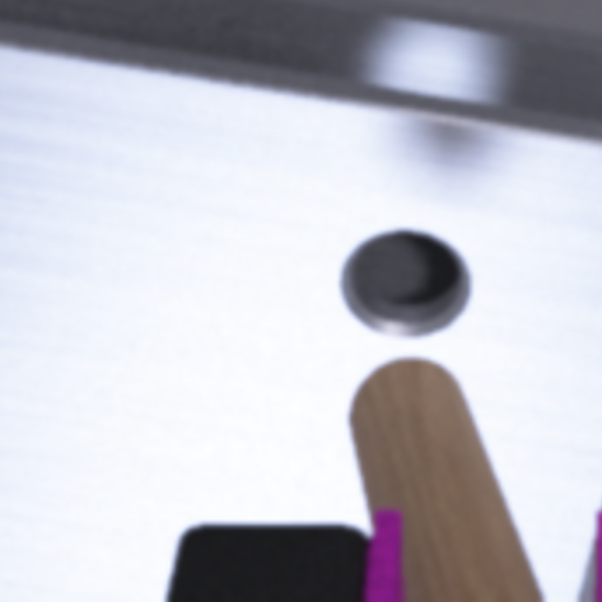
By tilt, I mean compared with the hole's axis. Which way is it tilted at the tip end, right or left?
left
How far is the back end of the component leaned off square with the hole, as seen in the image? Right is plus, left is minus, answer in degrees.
9°
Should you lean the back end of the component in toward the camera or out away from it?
away
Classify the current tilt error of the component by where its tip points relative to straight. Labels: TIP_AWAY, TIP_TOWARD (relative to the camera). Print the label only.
TIP_AWAY
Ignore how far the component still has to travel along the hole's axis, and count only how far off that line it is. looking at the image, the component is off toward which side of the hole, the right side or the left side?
the right side
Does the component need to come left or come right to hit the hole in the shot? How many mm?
Left, 1.1 mm
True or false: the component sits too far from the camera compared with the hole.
True
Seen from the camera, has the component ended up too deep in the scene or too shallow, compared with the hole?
Too deep
